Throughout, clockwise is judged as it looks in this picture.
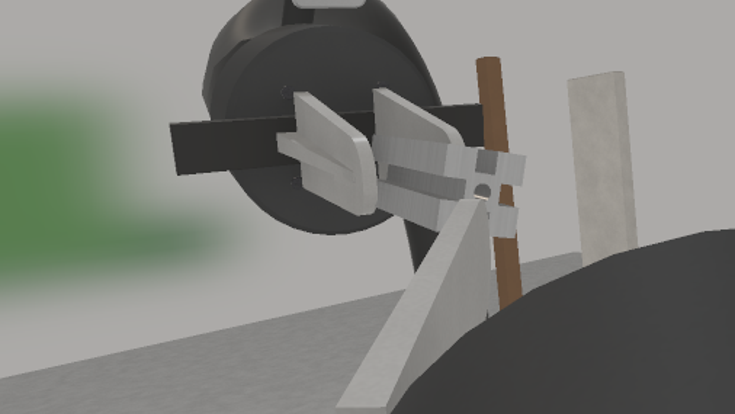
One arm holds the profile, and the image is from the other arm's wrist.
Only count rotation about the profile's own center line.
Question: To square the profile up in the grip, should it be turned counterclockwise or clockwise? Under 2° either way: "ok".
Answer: Counterclockwise
